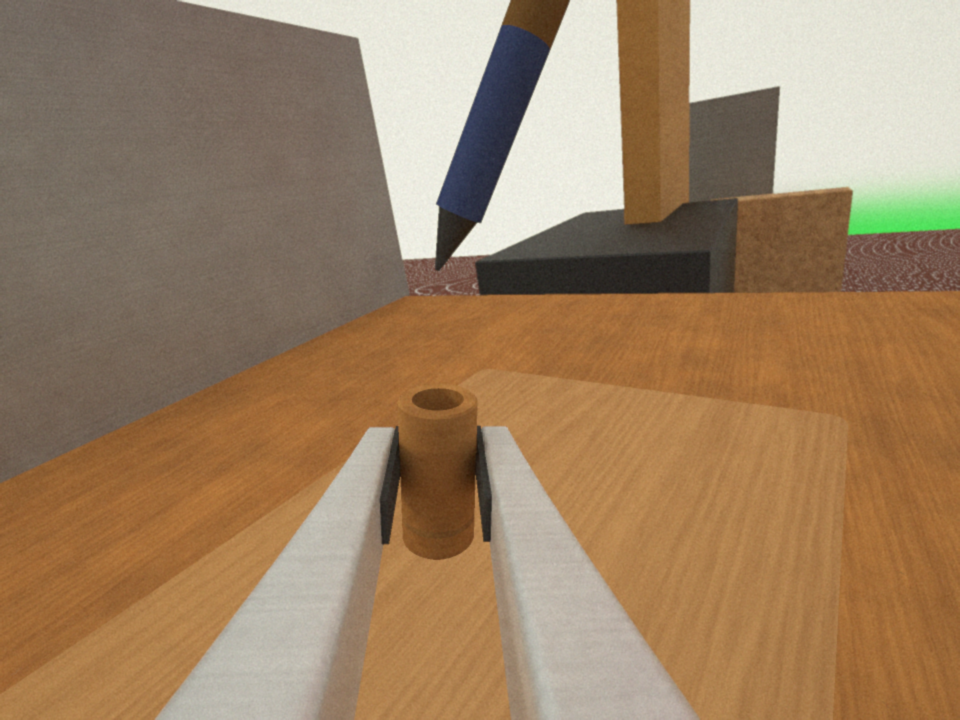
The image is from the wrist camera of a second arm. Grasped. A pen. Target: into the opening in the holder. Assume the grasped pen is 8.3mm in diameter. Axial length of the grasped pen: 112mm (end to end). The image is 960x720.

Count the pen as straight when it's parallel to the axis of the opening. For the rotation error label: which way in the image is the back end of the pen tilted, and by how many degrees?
Right, 21°
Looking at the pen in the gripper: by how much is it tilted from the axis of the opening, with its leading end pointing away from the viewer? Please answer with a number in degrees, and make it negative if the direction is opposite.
0
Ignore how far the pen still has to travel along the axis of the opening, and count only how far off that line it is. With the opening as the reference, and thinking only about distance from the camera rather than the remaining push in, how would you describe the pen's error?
Further from the camera than the target
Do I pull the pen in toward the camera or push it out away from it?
Pull it in toward the camera, 3.6 mm.
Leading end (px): (436, 270)
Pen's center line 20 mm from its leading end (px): (480, 156)
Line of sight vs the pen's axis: 80°
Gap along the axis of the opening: 2.32 cm
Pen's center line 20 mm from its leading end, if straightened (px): (436, 146)
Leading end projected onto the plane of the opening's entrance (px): (437, 390)
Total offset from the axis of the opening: 0.36 cm
